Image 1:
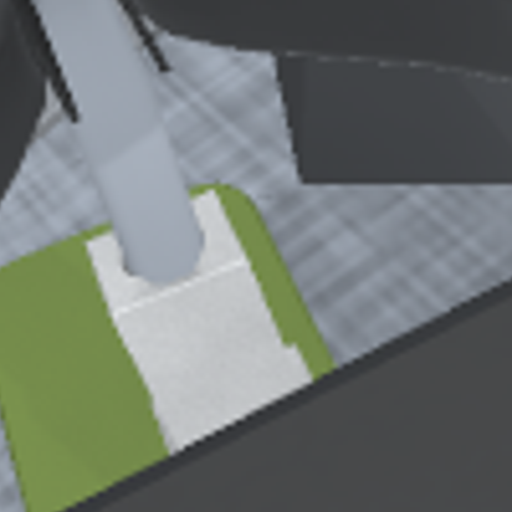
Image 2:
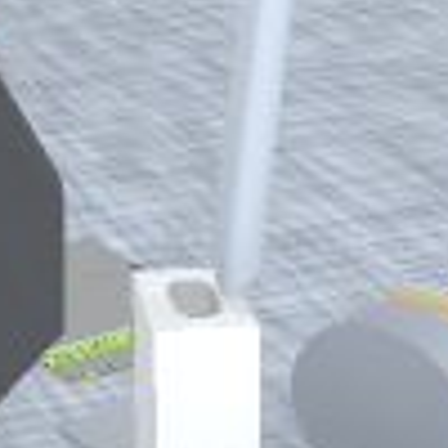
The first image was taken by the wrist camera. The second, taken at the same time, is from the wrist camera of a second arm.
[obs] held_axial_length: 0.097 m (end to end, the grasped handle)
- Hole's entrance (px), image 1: (162, 249)
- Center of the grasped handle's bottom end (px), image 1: (172, 270)
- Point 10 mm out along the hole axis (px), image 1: (137, 195)
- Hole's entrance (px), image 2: (193, 298)
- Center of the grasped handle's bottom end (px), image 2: (229, 287)
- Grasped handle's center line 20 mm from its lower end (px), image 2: (250, 126)
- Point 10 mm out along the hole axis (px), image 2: (192, 220)
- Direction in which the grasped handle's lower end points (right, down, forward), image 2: [-0.08, 0.97, 0.21]
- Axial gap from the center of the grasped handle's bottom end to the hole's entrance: 1 mm
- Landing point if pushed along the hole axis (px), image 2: (229, 295)
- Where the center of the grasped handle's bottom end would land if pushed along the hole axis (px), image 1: (175, 275)
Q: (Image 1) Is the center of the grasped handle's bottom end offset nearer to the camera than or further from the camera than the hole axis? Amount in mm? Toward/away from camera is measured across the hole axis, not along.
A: 4 mm nearer
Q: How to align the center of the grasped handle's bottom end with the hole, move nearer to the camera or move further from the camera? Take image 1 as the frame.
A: Further
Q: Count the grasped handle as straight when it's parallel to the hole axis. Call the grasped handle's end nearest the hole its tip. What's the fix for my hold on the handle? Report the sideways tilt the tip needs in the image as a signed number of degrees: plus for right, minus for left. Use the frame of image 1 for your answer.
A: 2°
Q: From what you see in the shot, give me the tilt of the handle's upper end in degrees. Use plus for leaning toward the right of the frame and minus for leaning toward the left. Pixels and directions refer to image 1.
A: 2°
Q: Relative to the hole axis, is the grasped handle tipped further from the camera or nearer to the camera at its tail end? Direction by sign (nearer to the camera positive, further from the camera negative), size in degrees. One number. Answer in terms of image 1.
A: +8
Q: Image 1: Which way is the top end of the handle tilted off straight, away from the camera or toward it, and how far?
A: Toward the camera, 8 degrees
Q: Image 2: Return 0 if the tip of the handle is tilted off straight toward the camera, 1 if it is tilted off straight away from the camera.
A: 0
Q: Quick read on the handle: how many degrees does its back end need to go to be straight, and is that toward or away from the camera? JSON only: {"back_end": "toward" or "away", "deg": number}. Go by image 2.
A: {"back_end": "toward", "deg": 4}
